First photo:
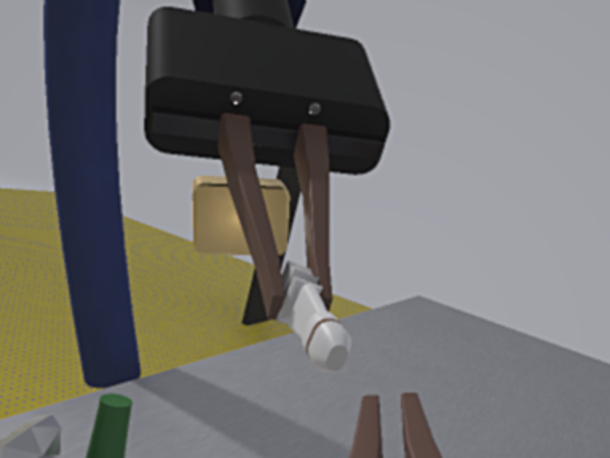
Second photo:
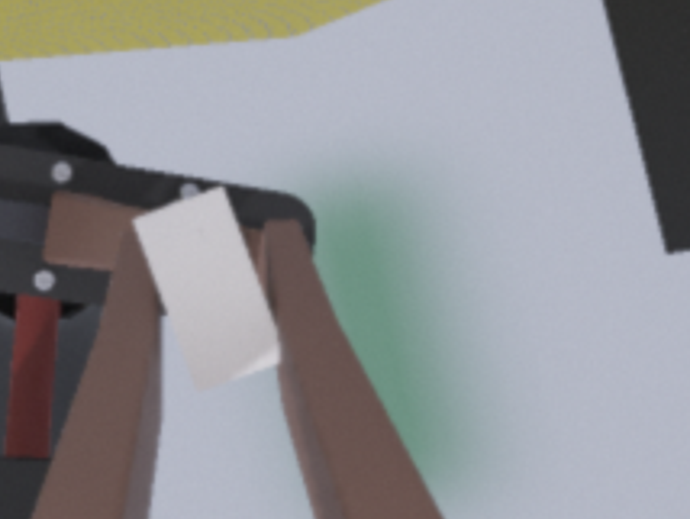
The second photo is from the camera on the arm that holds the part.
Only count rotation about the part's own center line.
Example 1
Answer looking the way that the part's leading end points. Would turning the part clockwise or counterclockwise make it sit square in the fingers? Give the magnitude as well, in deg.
Clockwise, 17 degrees
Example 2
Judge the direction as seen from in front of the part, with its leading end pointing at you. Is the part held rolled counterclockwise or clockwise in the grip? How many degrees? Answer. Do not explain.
Clockwise, 17 degrees
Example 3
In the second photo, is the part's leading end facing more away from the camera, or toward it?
Away
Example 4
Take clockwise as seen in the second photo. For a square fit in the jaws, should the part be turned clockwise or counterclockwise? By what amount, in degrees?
Clockwise, 17 degrees
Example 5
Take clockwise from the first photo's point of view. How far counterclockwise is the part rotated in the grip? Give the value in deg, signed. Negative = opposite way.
-17
